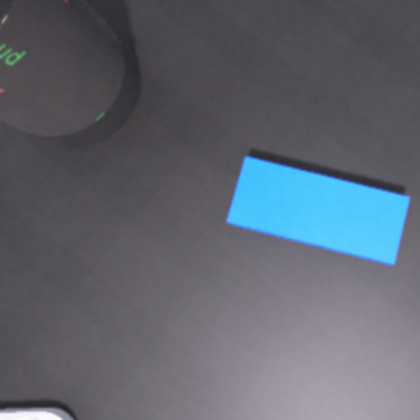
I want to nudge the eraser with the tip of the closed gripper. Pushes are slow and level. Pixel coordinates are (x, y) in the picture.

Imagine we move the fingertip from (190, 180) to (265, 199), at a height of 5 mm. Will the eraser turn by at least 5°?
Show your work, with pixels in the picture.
In the picture, it goes mostly right.
The center of mass is at (319, 211).
The push's line passes through the center of mass.
Pushing right, through the center of mass, slides it with almost no turn.
Answer: No.
